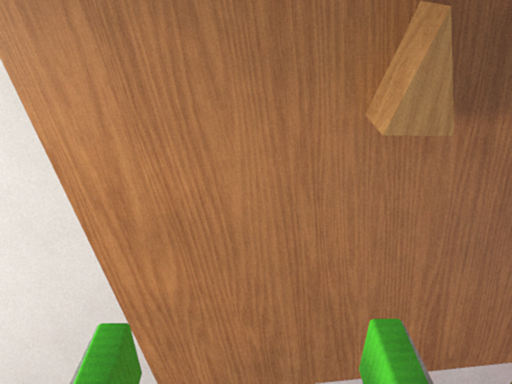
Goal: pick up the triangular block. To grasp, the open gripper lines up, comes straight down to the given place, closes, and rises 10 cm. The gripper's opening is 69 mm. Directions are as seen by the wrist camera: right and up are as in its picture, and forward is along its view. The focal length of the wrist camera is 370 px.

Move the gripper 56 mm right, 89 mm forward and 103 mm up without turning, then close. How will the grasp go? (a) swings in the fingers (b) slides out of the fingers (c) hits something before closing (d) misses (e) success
c

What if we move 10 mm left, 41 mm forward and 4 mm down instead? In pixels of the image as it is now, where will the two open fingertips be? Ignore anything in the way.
(145, 316) and (311, 313)

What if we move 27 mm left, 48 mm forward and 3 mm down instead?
(110, 310) and (270, 307)

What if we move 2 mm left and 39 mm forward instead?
(162, 308) and (331, 306)
